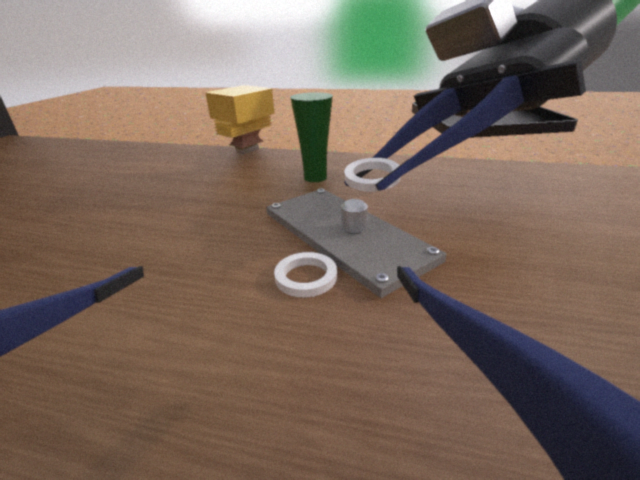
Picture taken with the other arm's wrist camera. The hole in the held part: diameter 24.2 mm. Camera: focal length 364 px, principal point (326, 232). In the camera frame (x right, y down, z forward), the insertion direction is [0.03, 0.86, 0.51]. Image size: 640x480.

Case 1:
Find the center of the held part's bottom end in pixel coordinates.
(372, 177)
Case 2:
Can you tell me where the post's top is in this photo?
(354, 203)
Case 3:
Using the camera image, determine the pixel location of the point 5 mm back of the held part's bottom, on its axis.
(372, 170)
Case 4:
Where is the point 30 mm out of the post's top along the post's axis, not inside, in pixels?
(354, 157)
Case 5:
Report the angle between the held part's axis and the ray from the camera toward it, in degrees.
62 degrees
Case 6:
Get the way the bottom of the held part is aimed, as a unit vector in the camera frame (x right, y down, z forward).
[0.09, 0.80, 0.59]
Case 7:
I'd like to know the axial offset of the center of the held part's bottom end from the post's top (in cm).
1.37 cm
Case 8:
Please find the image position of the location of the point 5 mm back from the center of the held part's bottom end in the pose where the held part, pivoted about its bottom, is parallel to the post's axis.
(373, 170)
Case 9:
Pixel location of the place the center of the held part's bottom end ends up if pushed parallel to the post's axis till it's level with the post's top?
(372, 197)
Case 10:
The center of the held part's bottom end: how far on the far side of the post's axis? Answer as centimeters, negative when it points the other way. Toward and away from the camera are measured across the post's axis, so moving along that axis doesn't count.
0.84
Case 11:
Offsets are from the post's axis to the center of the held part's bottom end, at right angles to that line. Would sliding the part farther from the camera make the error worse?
Yes
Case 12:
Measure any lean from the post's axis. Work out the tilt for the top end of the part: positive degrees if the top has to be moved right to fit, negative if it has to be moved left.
+3°
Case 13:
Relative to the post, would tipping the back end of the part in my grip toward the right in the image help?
Yes
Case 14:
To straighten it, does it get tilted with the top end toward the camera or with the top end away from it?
Top away
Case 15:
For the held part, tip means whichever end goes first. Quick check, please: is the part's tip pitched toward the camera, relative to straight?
No
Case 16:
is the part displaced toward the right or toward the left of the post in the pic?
toward the right
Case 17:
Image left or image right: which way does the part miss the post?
Image right
